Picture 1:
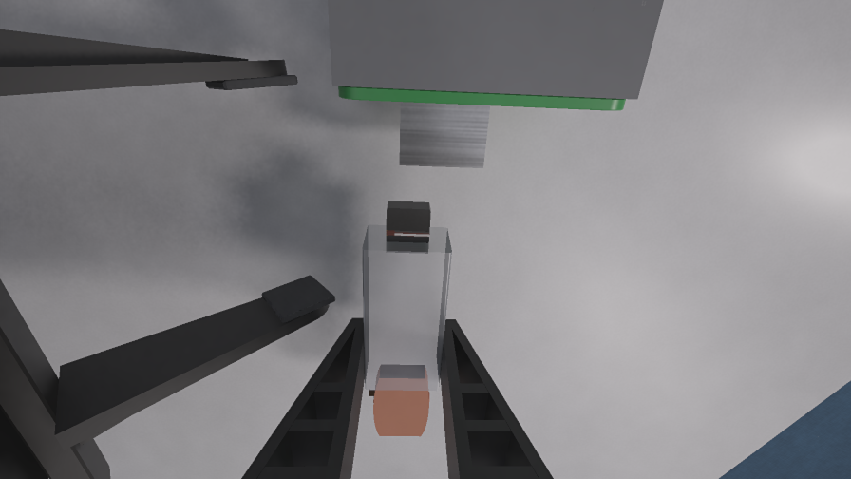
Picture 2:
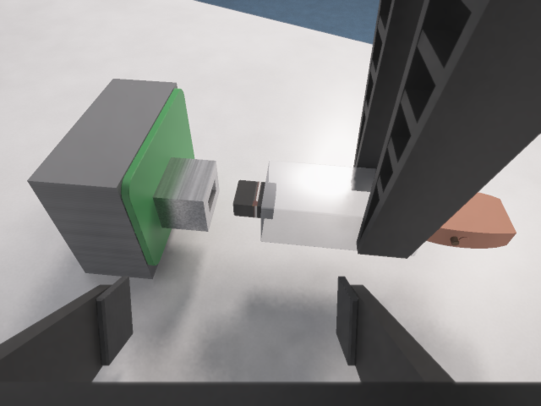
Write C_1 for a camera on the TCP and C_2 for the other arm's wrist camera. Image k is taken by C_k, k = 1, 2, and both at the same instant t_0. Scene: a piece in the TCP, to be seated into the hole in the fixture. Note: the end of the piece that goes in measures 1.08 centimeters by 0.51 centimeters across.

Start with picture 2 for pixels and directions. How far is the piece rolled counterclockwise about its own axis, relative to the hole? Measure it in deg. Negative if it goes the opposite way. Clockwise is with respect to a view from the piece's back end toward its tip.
0.0

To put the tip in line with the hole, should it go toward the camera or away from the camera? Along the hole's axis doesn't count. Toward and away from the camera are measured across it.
Away

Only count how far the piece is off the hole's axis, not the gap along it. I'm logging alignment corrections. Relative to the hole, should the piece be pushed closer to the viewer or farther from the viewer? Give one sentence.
It should be pushed farther from the viewer.

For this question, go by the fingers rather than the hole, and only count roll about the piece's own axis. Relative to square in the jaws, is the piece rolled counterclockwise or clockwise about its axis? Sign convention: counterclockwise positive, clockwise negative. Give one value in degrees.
0.0

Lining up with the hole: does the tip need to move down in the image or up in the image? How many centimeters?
Down, 0.01 cm

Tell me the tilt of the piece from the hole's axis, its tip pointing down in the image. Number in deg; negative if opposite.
-0.6
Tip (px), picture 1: (408, 205)
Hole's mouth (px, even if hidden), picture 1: (439, 159)
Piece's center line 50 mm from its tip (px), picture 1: (403, 359)
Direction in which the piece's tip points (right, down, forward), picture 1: [0.05, -0.90, -0.44]
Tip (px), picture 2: (236, 197)
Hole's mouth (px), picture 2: (212, 195)
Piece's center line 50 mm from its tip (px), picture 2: (399, 212)
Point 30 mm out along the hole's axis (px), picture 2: (300, 202)
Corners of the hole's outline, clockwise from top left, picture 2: (214, 178), (216, 190), (209, 213), (207, 201)
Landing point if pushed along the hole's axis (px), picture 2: (205, 194)
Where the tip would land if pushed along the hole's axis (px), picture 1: (410, 166)

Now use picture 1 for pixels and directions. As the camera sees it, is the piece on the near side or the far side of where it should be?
the near side

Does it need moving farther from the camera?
Yes.
